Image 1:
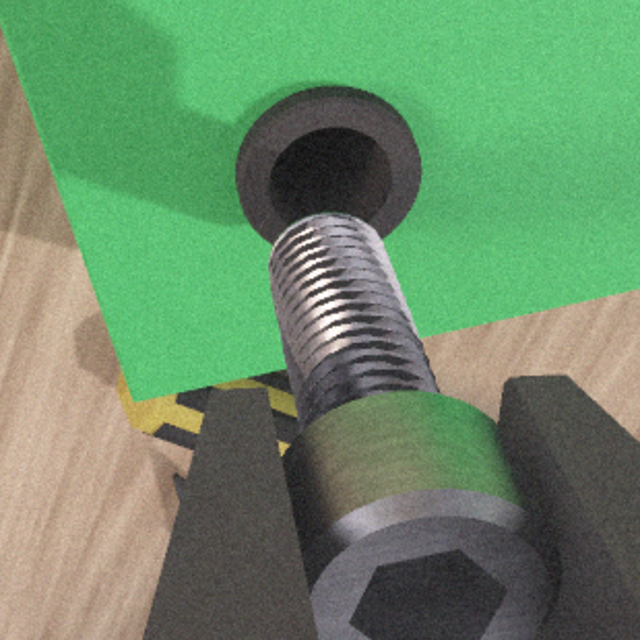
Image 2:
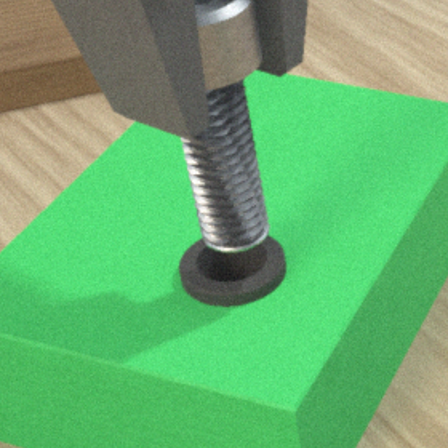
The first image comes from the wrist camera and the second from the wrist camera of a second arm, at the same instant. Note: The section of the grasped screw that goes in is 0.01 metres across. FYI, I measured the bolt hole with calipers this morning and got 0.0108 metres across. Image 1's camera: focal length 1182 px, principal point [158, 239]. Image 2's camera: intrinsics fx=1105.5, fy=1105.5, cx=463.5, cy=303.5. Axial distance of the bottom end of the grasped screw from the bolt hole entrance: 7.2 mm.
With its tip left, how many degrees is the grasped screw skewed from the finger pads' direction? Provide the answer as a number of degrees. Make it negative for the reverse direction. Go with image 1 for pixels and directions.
0
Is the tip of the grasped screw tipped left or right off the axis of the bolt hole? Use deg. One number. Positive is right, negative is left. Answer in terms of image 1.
0
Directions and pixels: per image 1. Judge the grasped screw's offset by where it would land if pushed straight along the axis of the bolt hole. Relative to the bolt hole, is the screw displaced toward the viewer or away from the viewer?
Away from the viewer
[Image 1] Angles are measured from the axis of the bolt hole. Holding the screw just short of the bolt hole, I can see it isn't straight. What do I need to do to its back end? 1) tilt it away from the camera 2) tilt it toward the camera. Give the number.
1
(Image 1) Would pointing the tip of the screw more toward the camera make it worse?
No
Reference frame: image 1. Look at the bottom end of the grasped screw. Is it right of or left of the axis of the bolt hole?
Left
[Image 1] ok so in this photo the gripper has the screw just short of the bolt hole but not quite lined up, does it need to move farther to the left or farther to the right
farther to the right
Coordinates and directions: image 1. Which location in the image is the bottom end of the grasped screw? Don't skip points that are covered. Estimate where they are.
[325, 260]
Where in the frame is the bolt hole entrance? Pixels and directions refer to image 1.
[330, 183]
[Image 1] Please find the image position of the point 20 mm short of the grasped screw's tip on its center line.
[370, 411]
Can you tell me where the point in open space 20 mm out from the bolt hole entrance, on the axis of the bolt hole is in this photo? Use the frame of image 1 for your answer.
[373, 316]
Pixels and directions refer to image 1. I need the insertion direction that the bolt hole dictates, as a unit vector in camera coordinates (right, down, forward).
[-0.03, -0.52, 0.85]
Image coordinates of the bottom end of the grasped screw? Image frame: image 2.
[236, 233]
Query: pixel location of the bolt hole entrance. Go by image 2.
[231, 259]
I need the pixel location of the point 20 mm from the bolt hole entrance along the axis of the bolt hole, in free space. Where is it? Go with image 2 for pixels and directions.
[212, 148]
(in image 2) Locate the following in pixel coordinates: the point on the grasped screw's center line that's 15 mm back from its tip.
[219, 146]
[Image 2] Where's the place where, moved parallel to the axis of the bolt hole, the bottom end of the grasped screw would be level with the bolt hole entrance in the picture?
[242, 271]
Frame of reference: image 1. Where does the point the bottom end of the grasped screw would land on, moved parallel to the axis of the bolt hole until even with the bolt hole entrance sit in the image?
[312, 216]
